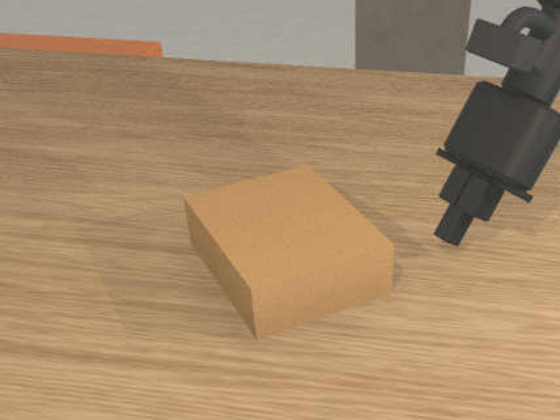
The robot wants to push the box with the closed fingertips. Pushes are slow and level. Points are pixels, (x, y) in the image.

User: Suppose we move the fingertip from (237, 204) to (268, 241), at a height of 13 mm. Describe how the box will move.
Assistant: It slides along with almost no turn.
